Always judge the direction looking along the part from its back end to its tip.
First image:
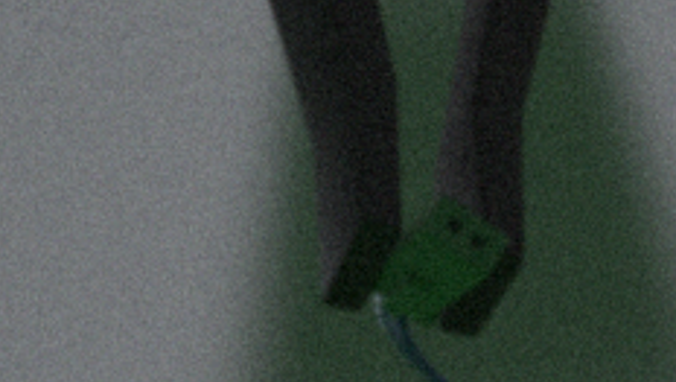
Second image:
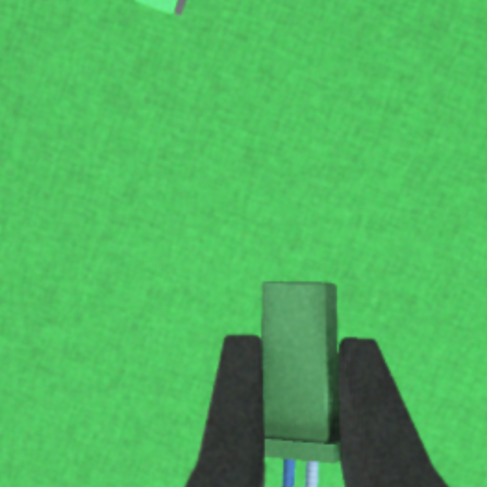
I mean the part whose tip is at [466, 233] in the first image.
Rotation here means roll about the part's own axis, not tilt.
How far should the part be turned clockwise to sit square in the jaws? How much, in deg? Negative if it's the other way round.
23
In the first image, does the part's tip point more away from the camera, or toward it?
Toward
